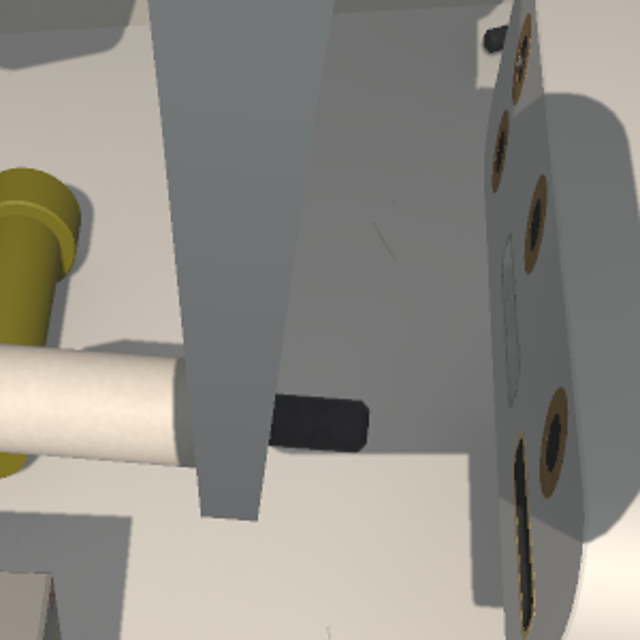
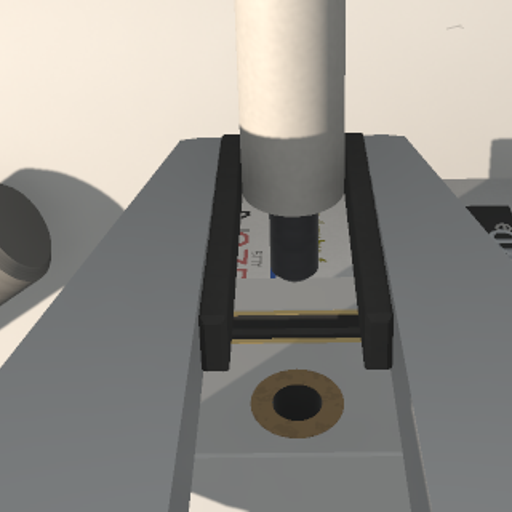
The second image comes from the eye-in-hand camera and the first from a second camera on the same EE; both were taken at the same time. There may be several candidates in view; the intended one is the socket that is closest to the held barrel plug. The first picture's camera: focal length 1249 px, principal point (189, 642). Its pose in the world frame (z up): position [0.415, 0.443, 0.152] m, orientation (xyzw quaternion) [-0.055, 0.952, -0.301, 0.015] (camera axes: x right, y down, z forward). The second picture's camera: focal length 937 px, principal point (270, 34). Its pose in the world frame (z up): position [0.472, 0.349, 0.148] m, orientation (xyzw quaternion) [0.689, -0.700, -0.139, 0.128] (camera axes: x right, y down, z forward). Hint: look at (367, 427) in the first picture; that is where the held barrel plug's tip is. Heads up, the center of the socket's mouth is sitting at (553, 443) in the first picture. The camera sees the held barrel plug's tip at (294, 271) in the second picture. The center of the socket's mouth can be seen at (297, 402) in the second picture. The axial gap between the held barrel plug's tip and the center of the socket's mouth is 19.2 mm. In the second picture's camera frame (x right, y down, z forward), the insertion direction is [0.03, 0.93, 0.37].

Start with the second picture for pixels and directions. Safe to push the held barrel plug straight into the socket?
Yes. It's lined up and straight, so push it straight in.
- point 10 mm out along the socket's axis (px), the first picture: (456, 435)
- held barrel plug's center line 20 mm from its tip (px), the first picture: (176, 412)
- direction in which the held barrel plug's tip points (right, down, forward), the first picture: [0.99, 0.09, -0.06]
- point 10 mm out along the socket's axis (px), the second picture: (296, 336)
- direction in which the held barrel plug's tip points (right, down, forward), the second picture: [0.02, 0.93, 0.37]
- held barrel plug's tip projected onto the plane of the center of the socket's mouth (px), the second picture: (297, 403)
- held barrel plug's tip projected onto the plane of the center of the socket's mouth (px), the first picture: (553, 442)
